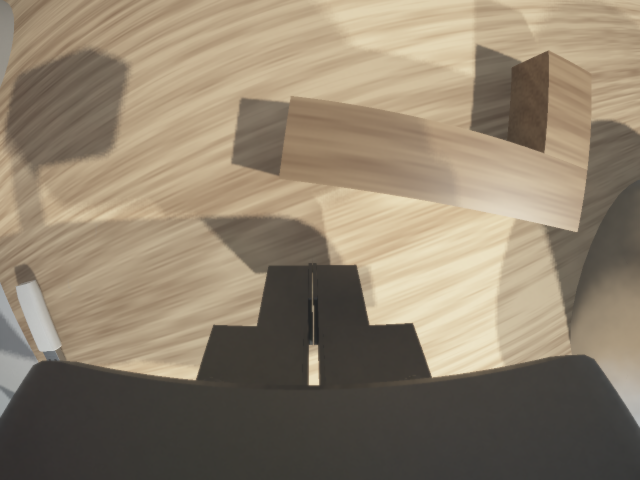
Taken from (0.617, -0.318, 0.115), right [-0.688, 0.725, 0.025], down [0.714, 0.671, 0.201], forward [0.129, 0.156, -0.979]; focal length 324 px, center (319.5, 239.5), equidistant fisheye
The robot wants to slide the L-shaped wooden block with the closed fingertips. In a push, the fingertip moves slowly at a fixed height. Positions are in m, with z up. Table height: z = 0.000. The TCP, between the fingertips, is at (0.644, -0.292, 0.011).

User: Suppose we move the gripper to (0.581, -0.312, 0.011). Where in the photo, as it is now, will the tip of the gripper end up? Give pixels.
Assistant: (402, 108)

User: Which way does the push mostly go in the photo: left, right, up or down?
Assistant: up

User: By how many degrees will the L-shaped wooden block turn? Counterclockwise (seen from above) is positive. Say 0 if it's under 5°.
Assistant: -33

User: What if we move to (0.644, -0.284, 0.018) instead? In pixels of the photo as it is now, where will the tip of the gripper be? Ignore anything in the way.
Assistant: (329, 307)
